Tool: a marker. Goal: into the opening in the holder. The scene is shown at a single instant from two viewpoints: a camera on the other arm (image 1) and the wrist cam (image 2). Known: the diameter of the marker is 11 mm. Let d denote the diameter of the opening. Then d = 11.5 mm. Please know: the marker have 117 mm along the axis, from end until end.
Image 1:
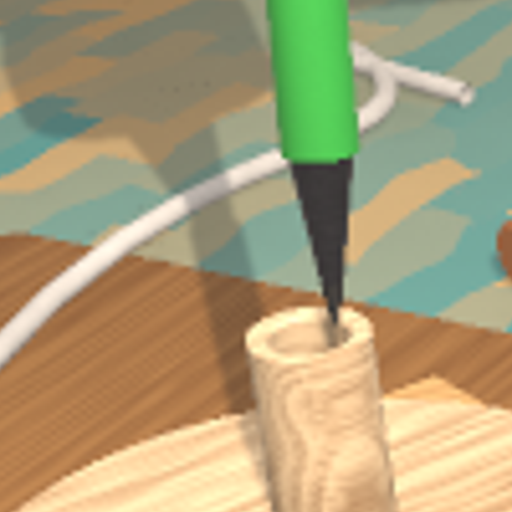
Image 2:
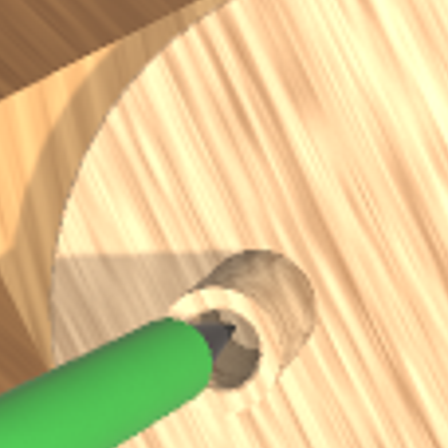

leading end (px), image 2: (231, 328)
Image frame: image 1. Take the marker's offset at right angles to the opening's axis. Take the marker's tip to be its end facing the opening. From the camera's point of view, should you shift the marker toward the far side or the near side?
The far side
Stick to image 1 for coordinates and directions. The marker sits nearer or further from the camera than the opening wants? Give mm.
Nearer, 2.2 mm.
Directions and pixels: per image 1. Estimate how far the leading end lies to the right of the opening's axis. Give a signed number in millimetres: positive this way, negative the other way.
4.0
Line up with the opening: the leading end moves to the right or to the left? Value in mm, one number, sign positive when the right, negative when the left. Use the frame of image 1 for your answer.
-4.0
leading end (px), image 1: (336, 324)
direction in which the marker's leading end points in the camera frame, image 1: [0.11, 0.98, 0.14]
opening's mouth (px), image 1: (308, 334)
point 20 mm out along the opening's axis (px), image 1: (289, 203)
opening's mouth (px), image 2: (218, 351)
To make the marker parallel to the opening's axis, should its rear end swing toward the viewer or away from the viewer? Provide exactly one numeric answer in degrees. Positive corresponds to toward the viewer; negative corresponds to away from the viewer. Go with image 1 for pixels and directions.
5
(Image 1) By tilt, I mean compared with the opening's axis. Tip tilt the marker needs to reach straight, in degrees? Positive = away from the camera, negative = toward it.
+5°
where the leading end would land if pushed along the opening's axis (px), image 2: (235, 324)
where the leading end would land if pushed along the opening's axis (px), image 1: (337, 338)
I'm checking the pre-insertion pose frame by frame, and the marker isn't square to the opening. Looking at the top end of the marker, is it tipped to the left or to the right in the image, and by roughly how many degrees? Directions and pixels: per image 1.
To the right, about 3°
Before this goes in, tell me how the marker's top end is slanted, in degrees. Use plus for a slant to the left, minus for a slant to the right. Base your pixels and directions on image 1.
-3°
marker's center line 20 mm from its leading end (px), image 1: (323, 187)
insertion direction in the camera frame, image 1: [0.17, 0.96, 0.22]
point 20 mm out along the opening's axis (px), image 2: (183, 388)
